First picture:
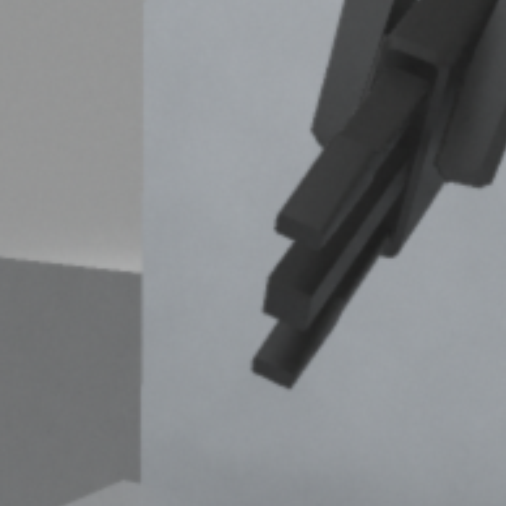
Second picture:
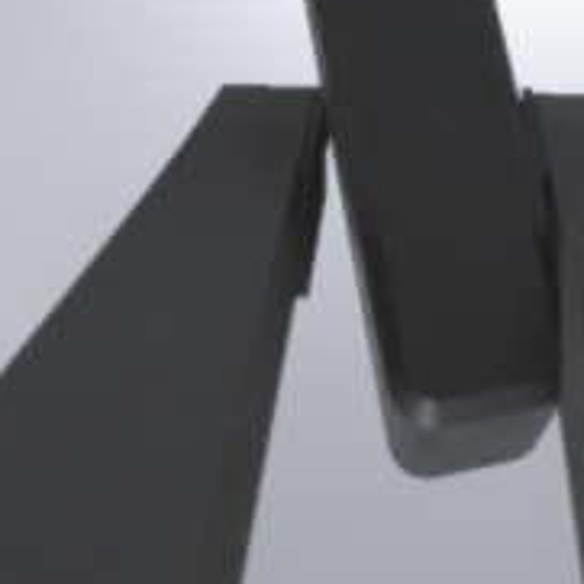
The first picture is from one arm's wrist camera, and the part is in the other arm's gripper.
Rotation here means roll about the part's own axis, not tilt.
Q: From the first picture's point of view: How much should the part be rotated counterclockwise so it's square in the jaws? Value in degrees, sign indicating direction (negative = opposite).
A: 13
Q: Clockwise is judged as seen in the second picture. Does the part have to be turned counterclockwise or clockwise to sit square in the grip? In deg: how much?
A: 13° clockwise
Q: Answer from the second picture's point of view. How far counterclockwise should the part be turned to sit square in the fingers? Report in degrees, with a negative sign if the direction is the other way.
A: -13
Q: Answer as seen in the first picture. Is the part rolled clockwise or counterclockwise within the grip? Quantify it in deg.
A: 13° clockwise
